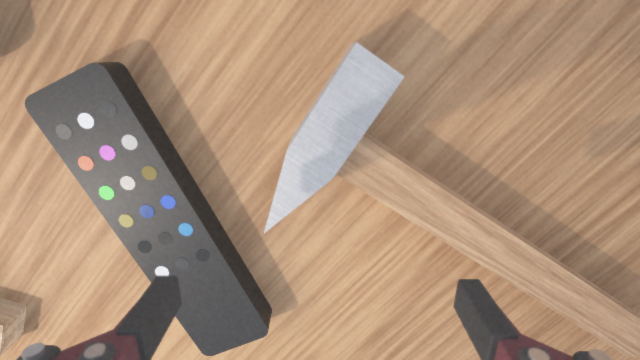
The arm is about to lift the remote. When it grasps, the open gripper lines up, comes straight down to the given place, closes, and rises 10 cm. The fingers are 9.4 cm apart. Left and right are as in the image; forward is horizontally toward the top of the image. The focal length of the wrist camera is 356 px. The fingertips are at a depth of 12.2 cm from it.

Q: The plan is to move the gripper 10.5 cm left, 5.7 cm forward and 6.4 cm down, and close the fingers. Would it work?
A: Yes.

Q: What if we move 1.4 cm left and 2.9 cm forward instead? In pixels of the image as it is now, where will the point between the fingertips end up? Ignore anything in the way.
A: (271, 213)
